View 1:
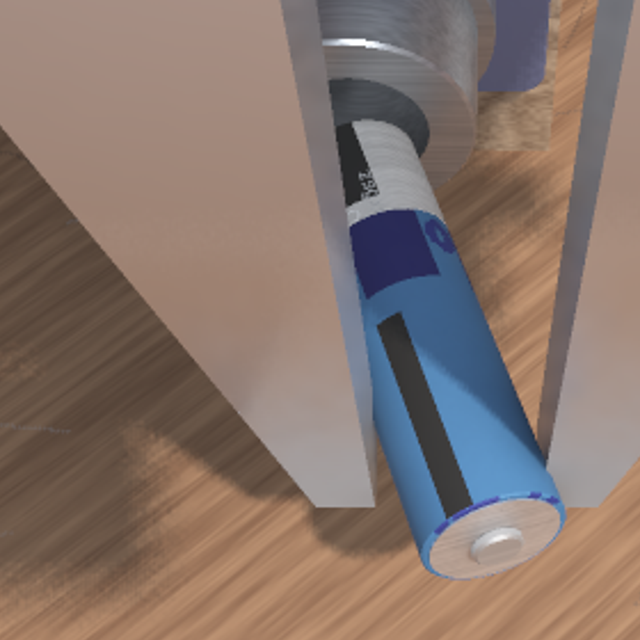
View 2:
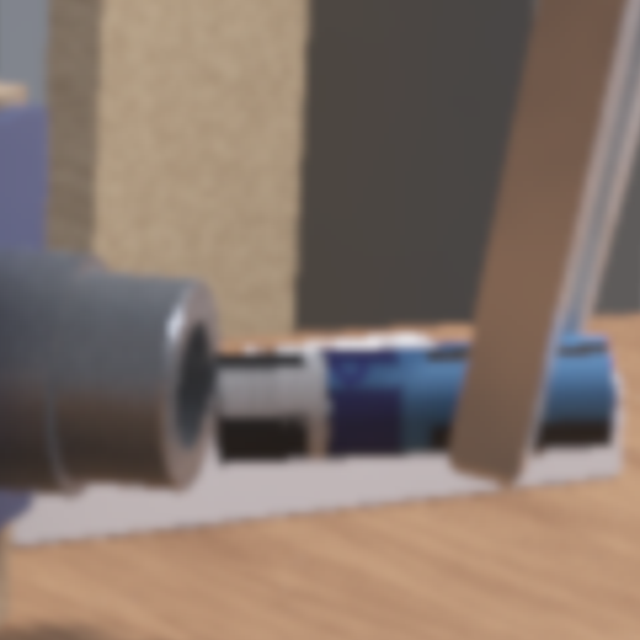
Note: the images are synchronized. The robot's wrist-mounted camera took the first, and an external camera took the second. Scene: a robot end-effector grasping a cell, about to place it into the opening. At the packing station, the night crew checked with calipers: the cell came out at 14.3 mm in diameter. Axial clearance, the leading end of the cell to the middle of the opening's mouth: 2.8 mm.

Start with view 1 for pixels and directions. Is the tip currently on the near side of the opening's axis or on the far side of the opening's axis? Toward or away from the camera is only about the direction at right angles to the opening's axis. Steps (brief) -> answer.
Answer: View 1: tip at (352, 167), opening at (354, 131)
View 2: tip at (214, 409), opening at (193, 386)
Let g be the gap along the axis, d the offset away from view 1's camera, and s the offset to the right in view 1
s ≈ 0.1 mm
In view 1 it looks 3.9 mm out along the axis: 0.75 g + 0.66 d = 3.9
In view 2 it looks 2.6 mm across the axis (down is positive): 1.0 d - 0.09 s = 2.6
Solving: g = 2.9 mm, d = 2.6 mm
Answer: Far side
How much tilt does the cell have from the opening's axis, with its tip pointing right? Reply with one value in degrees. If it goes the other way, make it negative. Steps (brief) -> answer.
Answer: Tip at (352, 167)
50 mm back along its center line: (495, 540)
If it were straight, that would be at (326, 580)
The difference has a component of 164.0 px right
At about 10.66 px/mm, that's 164.0 / 10.66 = 15.4 mm
Its tail end leans asin(15.4 / 50) = 18° that way, so its tip points left
Answer: -18
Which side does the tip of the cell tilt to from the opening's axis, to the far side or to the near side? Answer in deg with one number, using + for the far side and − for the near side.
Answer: 6
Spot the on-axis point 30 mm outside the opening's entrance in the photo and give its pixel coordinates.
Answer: (339, 361)
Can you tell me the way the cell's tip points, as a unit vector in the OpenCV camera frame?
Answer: [-0.30, -0.80, 0.52]
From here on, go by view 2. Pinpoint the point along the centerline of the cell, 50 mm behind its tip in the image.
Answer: (608, 392)
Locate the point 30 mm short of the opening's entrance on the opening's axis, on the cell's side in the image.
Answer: (426, 407)
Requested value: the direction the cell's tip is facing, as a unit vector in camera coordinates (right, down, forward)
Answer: [-1.00, 0.04, -0.04]
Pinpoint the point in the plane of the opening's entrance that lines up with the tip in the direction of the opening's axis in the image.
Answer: (192, 407)
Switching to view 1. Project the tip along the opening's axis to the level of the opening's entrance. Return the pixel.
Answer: (354, 147)
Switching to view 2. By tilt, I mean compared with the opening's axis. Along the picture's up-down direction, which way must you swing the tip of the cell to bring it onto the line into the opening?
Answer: Upward
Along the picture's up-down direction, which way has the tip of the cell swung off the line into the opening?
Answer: Downward
